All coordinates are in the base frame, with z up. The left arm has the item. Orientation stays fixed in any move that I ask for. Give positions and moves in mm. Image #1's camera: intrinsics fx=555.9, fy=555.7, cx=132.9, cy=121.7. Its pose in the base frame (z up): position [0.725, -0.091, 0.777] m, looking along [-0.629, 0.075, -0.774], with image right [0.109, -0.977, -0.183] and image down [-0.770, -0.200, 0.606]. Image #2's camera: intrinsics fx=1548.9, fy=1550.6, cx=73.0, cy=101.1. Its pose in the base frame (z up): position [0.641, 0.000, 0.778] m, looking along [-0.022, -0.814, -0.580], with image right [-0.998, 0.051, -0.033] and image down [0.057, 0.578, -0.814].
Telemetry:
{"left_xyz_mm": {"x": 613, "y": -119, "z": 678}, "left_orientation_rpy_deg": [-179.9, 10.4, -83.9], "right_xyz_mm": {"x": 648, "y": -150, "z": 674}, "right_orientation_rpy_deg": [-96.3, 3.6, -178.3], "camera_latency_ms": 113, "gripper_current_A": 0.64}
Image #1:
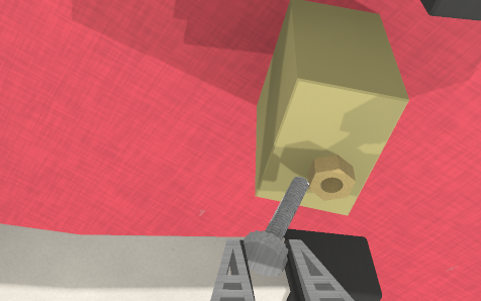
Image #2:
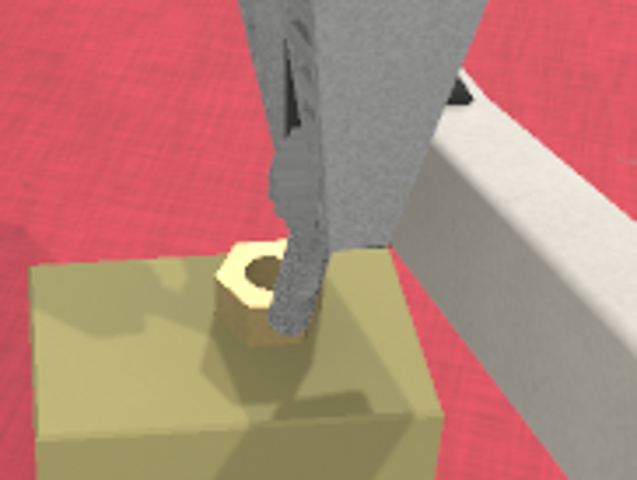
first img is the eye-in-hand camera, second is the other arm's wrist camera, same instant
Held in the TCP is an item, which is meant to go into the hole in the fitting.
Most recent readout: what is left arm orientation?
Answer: [-179.9, 10.4, -83.9]
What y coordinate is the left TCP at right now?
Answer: -119
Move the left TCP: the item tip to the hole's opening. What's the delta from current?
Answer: {"x": 1, "y": -9, "z": -1}
